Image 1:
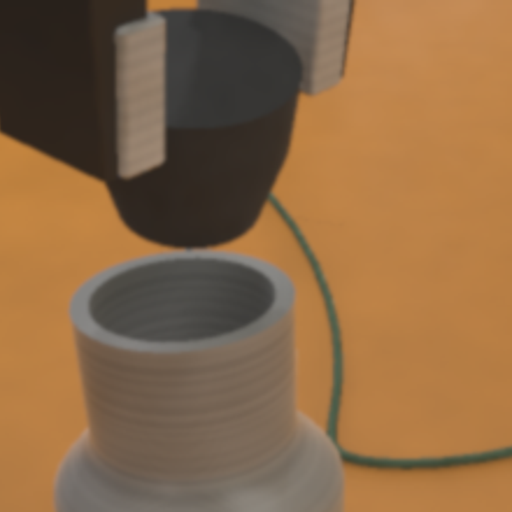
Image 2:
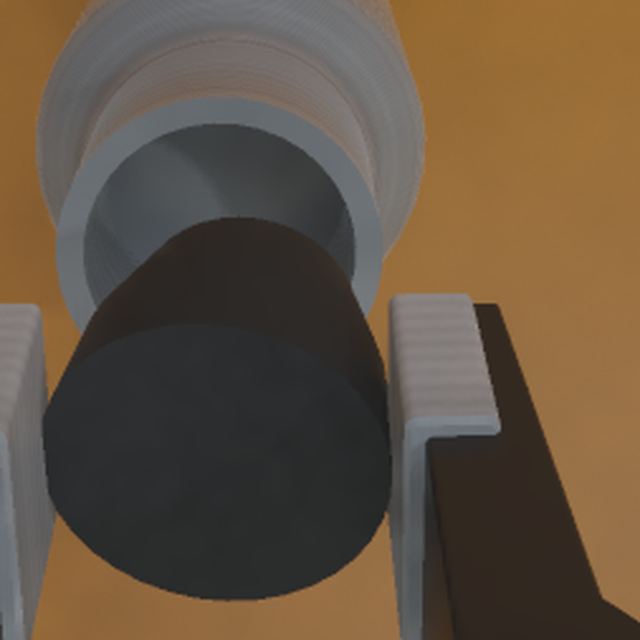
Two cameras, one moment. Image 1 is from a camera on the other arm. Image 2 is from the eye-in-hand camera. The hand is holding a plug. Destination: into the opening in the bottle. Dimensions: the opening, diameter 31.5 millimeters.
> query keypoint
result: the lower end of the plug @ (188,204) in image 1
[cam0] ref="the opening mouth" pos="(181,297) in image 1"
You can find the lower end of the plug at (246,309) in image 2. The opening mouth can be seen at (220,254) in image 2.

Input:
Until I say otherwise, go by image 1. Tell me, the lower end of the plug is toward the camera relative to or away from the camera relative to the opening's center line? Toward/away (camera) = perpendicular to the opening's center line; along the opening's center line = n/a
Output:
away
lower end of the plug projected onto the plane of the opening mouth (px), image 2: (249,253)
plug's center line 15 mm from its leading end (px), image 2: (226,409)
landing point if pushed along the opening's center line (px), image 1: (195,290)
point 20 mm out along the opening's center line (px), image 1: (170,176)
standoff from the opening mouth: 14 mm
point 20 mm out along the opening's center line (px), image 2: (211,334)

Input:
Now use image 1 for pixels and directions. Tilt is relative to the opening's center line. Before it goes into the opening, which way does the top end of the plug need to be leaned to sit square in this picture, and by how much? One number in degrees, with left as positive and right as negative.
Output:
4°

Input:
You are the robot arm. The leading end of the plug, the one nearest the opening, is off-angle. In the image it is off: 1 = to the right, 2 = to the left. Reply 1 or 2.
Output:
2

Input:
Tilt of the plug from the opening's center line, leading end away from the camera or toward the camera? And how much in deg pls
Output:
away, 14°

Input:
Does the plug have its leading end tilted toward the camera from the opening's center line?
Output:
no
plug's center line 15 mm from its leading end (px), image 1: (189,115)

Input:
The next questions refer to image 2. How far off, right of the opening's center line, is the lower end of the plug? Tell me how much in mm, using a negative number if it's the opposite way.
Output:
3

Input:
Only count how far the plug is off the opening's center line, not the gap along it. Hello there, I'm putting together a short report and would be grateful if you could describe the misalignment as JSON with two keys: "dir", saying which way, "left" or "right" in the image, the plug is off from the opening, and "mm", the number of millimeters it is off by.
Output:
{"dir": "right", "mm": 3}
